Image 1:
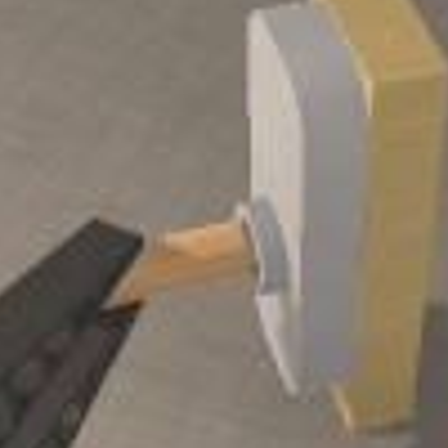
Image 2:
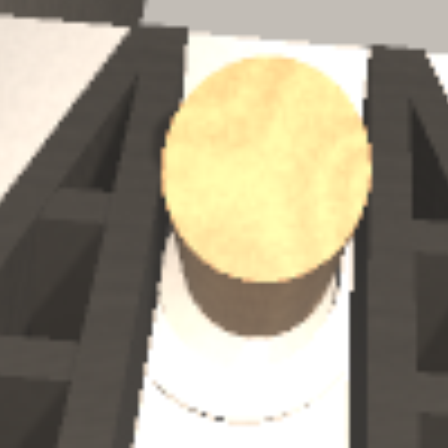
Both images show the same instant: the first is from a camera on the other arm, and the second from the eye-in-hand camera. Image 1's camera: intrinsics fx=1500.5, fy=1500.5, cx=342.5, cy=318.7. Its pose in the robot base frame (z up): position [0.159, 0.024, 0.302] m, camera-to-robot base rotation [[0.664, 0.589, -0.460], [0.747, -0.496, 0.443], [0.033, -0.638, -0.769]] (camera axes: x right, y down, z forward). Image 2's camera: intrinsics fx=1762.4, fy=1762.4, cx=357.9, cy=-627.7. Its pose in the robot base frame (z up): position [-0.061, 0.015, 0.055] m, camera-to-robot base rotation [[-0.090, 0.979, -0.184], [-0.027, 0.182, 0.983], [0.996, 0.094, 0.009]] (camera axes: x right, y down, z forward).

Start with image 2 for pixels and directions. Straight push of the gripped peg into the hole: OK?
Yes. It's lined up and straight, so guide it straight in.
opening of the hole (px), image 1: (249, 249)
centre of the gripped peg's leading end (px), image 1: (241, 246)
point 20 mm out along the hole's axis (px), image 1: (162, 270)
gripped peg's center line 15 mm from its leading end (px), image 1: (176, 262)
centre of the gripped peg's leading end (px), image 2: (259, 250)
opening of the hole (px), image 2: (248, 262)
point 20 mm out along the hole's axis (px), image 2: (250, 229)
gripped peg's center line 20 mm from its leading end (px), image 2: (262, 215)
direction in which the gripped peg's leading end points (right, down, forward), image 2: [-0.06, 0.54, 0.84]
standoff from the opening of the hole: 2 mm
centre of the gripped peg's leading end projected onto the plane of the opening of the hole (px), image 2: (258, 252)
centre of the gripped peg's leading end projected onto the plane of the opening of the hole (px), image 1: (248, 245)
